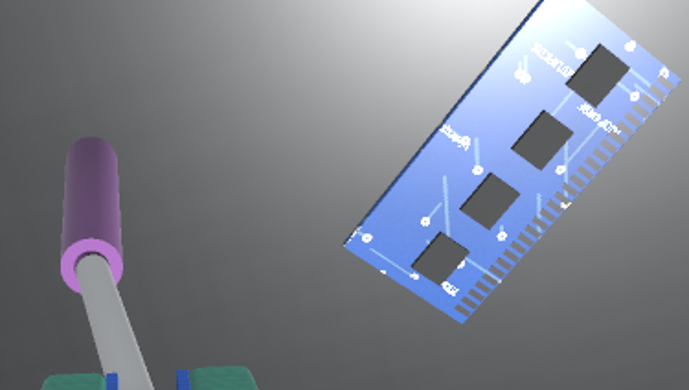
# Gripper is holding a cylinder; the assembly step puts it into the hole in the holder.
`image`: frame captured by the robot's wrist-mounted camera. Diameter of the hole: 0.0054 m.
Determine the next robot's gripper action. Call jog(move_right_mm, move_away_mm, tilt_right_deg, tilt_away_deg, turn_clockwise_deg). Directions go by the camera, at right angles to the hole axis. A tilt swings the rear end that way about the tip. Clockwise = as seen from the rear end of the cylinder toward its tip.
jog(-0.2, 2.7, -6, 7, 0)
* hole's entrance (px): (91, 267)
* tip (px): (92, 270)
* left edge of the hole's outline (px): (73, 267)
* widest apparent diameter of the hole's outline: 36 px
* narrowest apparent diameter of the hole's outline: 33 px
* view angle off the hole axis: 25 degrees
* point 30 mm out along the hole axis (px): (91, 367)
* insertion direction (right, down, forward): [-0.05, -0.54, 0.84]
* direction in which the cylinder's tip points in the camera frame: [-0.16, -0.43, 0.89]
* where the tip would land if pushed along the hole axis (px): (92, 251)
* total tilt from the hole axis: 9 degrees
